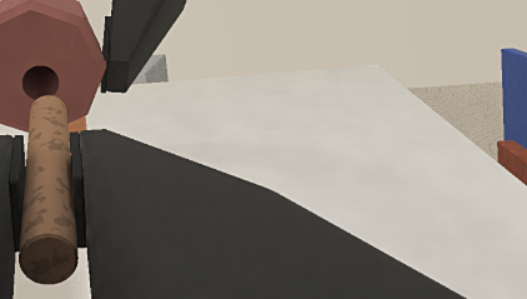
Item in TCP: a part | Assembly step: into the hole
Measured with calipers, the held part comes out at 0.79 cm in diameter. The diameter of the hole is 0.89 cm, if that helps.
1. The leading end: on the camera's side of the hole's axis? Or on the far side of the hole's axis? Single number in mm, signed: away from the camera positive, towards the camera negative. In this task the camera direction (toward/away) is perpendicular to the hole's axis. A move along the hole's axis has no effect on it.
1.7
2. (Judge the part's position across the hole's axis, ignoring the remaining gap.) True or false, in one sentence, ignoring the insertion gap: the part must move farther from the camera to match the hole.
False, it must not move farther from the camera.
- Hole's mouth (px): (40,83)
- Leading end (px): (48,111)
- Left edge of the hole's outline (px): (21,82)
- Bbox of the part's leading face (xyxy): [30, 94, 66, 128]
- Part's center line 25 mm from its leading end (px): (48,162)
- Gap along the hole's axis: 14.3 mm
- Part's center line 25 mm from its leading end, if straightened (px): (48,162)
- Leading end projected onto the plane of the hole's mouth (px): (48,90)
